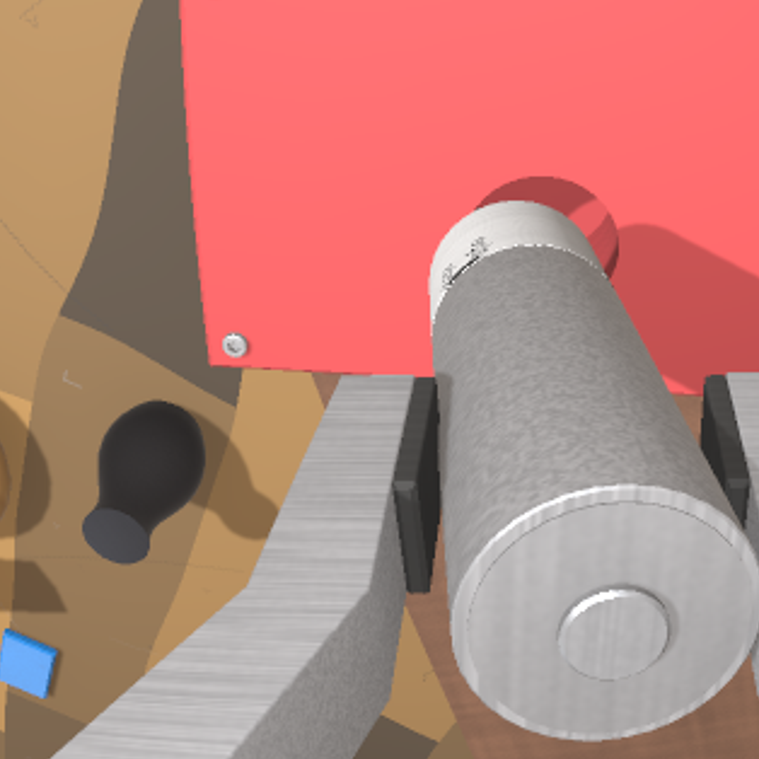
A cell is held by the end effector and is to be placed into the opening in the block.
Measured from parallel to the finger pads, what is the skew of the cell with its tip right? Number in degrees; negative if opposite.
-8
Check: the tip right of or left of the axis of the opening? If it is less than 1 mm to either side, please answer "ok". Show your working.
Tip at (513,281), opening at (541,247)
Gap along the axis ≈ 30.0 mm
Pushed straight in, it lands at (522,188)
Its miss has a component of 22.7 px left
Scale that way ≈ 6.64 px/mm
Offset = 22.7 / 6.64 = 3.4 mm
So: left
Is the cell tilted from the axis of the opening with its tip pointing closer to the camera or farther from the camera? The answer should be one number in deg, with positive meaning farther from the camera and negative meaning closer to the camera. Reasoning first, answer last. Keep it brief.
If it were straight, the cell would be seen about 28° from end-on
It's seen about 19° from end-on
Its rear end leans 28 - 19 = 9° closer to the camera, so its tip points farther from the camera
So: +9
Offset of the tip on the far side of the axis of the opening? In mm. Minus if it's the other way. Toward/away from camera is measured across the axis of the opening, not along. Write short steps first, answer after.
Tip at (513,281), opening at (541,247)
Gap along the axis ≈ 30.0 mm
Pushed straight in, it lands at (522,188)
Its miss has a component of 58.3 px closer to the camera
Scale that way ≈ 6.02 px/mm
Offset = 58.3 / 6.02 = 9.7 mm
So: -9.7
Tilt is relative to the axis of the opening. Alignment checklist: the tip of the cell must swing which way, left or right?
right
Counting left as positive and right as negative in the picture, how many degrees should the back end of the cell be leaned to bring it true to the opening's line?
7°
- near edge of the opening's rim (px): (547,176)
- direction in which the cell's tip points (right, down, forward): [-0.17, -0.42, 0.89]
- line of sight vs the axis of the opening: 26°
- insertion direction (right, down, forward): [-0.03, -0.56, 0.82]
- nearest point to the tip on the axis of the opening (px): (536,350)
